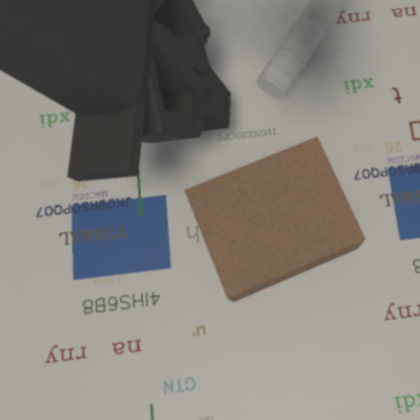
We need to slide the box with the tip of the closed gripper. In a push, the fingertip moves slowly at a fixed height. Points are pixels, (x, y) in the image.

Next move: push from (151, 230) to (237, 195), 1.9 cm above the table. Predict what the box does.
It slides, and turns clockwise by about 25° (seen from above).
